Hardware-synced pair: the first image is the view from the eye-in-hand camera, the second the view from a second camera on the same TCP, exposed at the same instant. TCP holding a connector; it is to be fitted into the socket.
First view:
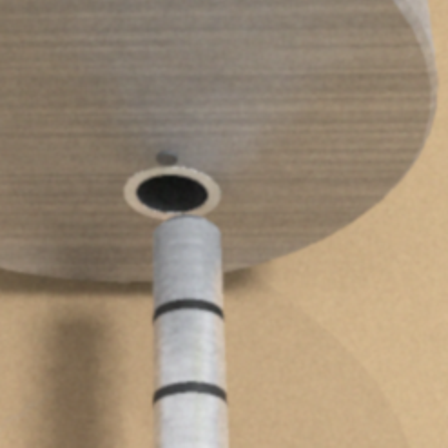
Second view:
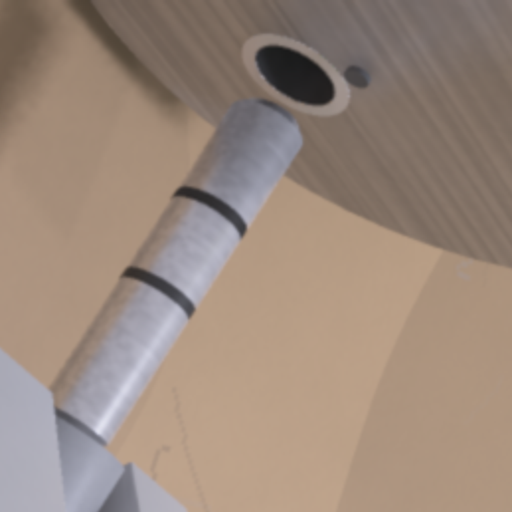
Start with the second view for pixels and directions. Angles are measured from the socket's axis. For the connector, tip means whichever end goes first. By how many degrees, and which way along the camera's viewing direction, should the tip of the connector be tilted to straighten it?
3° away from the camera
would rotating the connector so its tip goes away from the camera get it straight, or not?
yes
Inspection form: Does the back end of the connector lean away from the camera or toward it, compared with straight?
The back end leans 3° away from the camera.
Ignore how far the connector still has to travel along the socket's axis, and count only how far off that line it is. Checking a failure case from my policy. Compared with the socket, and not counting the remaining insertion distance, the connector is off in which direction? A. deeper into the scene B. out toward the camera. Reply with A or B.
A
